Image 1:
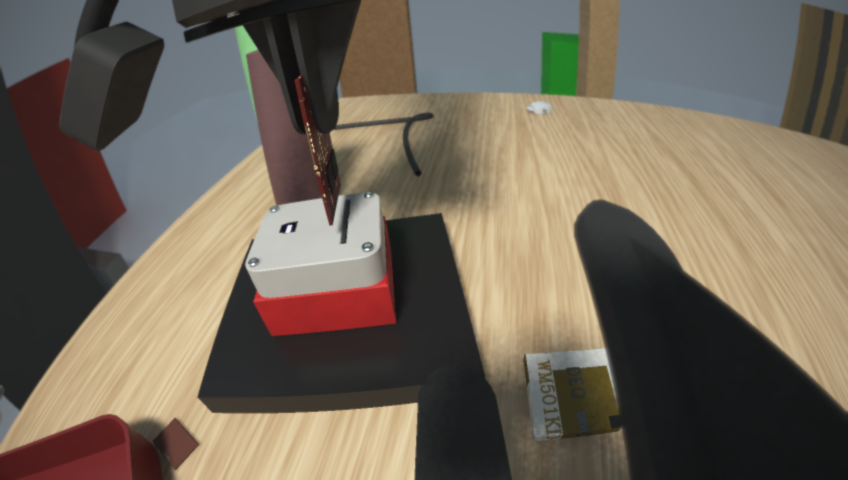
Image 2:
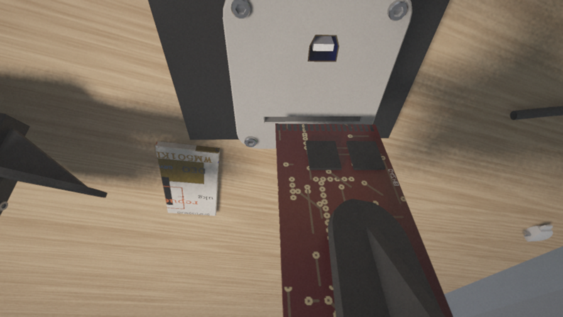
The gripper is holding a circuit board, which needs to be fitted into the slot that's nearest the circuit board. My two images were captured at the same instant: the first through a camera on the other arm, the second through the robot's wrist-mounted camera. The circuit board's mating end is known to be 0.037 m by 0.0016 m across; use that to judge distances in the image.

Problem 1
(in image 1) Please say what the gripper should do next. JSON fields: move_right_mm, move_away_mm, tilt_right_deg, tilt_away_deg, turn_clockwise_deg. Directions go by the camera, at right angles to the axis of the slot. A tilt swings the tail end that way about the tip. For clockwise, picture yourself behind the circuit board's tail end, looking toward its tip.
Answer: {"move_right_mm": 3.0, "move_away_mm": -3.9, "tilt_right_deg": 0, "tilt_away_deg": 0, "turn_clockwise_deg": -1}
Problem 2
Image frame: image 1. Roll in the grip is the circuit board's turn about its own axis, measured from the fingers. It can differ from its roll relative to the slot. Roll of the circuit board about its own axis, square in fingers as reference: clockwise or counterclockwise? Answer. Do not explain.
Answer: counterclockwise
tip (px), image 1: (335, 203)
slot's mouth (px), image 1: (345, 219)
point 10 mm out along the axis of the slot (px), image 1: (341, 201)
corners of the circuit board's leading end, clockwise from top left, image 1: (338, 185), (341, 185), (332, 225), (329, 226)
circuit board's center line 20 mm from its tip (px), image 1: (326, 166)
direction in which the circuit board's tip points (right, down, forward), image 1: [0.08, 0.80, 0.60]
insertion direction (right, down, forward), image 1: [0.08, 0.80, 0.60]
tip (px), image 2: (325, 125)
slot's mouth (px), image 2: (313, 119)
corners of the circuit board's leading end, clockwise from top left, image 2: (275, 123), (375, 124), (373, 127), (275, 126)
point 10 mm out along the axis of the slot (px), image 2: (316, 137)
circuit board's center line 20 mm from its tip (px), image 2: (334, 166)
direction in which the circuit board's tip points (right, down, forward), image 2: [-0.04, -0.75, 0.67]
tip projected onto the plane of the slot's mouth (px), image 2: (322, 112)
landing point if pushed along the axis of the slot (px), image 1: (338, 216)
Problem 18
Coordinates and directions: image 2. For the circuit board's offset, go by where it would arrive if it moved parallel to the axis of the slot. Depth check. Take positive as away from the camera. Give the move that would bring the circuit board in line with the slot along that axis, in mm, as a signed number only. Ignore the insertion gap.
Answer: +2.6
